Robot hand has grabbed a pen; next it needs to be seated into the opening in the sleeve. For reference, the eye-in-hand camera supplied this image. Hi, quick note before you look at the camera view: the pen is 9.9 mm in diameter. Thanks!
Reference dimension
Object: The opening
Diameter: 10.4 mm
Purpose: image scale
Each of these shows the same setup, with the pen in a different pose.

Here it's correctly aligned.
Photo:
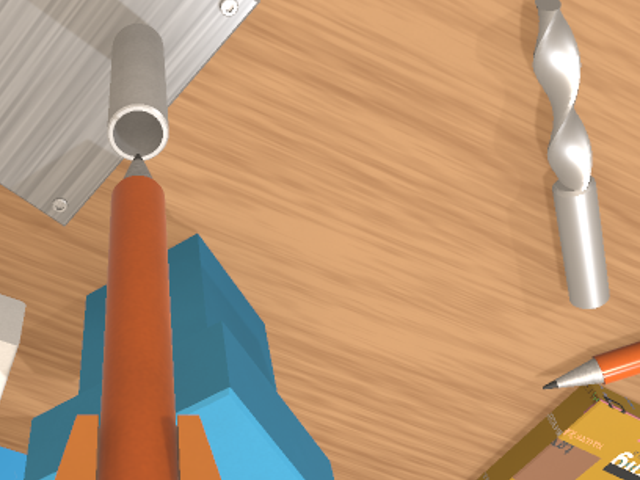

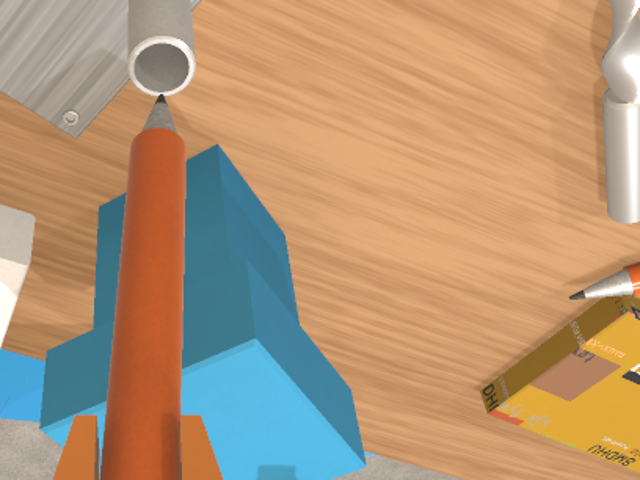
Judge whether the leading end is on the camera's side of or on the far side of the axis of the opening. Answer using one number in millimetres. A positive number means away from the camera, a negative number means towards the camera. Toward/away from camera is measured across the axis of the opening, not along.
4.2
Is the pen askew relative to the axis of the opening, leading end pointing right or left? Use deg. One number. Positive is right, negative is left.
2.8
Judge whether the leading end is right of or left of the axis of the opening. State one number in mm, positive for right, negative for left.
-0.2
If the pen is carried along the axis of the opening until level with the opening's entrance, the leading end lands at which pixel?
[161, 88]
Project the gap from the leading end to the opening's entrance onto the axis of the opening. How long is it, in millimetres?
2.8 mm
